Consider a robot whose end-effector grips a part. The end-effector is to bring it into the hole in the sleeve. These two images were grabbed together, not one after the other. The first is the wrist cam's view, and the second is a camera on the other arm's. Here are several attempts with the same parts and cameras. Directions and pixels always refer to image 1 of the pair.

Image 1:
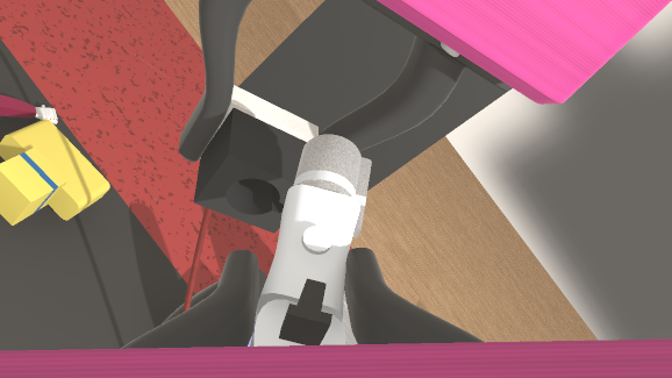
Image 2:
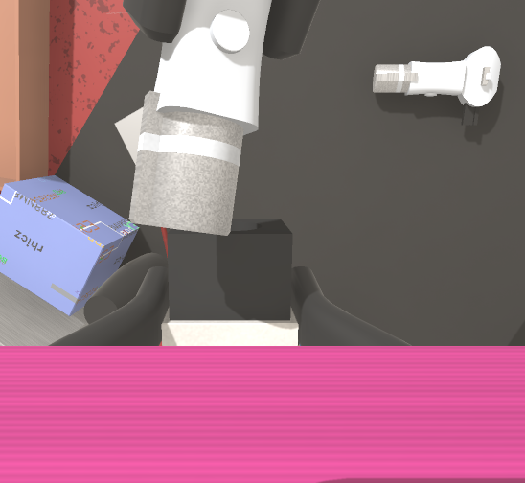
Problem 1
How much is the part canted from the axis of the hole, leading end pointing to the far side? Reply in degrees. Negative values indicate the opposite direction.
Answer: -4

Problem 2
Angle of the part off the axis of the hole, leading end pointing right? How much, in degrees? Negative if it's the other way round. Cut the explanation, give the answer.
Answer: +12

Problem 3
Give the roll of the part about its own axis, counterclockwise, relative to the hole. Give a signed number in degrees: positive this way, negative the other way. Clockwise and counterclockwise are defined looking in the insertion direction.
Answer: +22

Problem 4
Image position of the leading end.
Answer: (332, 154)

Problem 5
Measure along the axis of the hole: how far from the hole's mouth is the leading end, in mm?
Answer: 3.4 mm

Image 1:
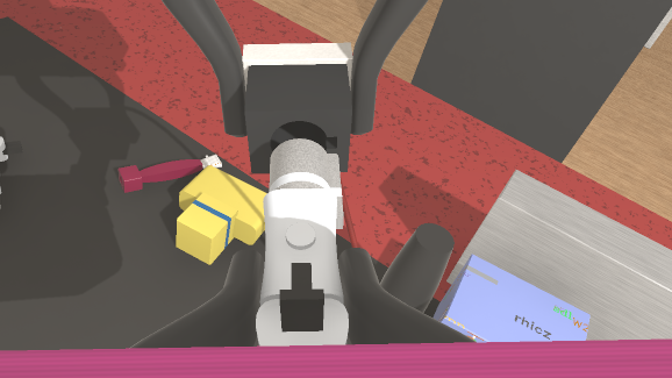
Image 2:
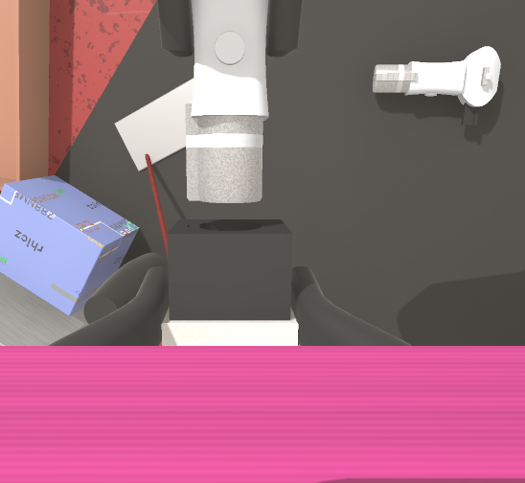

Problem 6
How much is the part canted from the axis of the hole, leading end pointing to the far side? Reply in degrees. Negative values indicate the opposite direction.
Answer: 0

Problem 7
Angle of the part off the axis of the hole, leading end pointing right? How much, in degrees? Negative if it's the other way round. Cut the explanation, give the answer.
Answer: 0

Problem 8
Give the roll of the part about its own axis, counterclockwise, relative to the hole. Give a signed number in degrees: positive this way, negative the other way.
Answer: 0

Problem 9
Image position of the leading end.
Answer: (299, 159)

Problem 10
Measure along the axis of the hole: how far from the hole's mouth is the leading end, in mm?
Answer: 6.0 mm

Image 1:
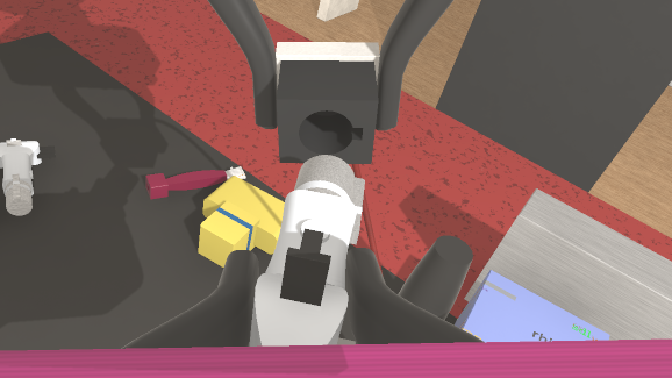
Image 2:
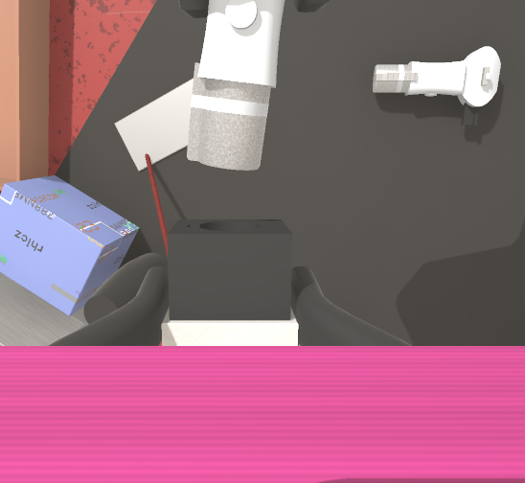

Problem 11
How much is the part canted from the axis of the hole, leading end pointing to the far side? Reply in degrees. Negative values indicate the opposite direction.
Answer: +7

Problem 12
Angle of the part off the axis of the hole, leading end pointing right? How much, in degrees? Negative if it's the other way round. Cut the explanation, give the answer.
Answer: +7

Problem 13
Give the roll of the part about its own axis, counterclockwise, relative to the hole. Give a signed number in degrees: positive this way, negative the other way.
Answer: -7

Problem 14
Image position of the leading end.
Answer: (326, 177)

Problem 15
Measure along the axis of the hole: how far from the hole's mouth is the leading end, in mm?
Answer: 14.1 mm

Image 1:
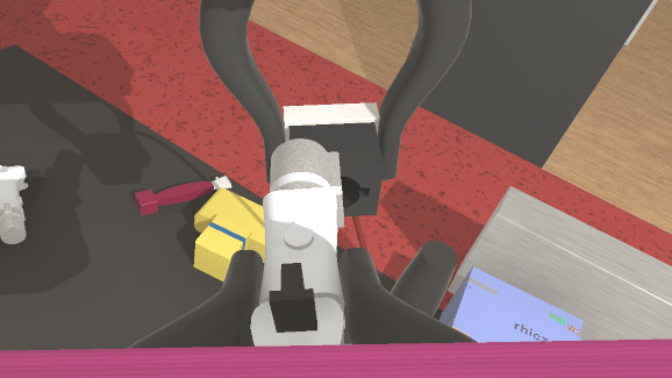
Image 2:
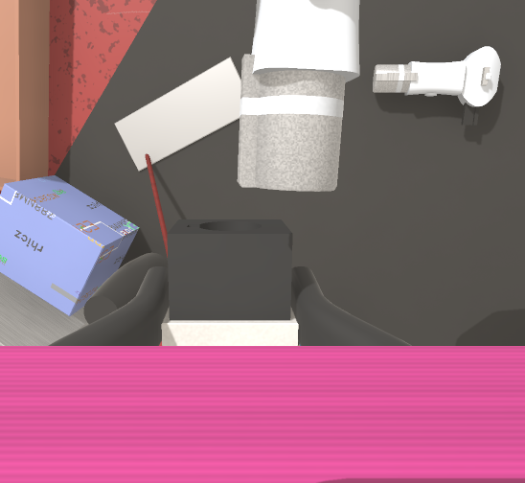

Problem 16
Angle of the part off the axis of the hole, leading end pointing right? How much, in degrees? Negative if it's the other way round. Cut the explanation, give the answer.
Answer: +2

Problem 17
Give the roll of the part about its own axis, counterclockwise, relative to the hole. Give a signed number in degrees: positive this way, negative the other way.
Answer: +4

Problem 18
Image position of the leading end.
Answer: (300, 159)

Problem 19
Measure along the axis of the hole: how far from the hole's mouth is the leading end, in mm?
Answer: 10.5 mm

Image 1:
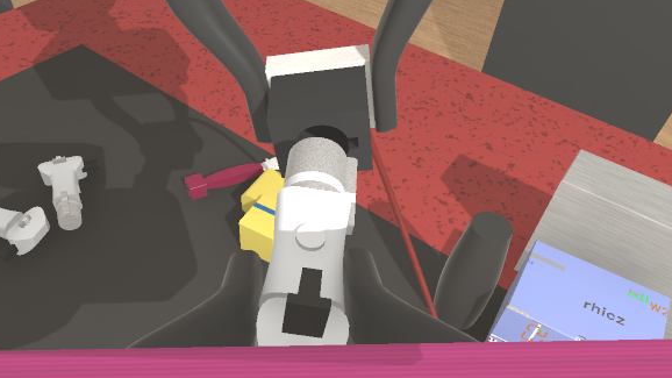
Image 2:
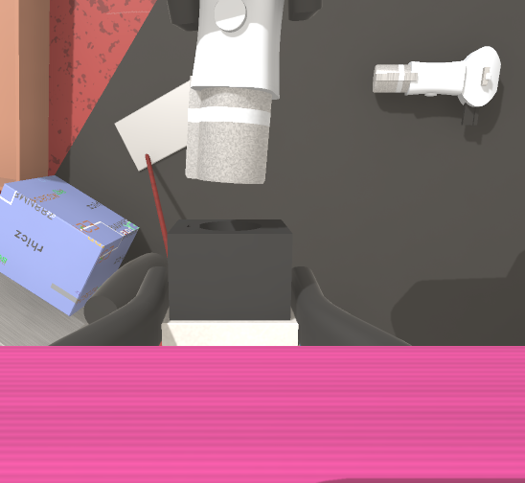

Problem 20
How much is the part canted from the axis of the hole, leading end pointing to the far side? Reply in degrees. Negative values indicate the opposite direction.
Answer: -1

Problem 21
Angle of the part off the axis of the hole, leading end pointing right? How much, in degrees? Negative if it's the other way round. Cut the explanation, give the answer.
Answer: +4

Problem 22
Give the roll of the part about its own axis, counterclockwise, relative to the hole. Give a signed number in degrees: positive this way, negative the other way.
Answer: -15

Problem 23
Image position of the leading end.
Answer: (317, 157)

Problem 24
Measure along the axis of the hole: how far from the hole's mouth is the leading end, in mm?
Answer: 10.6 mm
